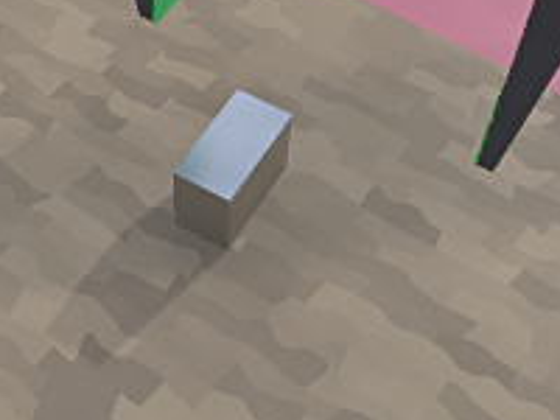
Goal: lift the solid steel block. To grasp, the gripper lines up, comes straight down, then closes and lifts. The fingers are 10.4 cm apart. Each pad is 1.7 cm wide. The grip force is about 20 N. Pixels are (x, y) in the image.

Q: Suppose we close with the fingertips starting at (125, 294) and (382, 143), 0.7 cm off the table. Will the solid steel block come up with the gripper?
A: No
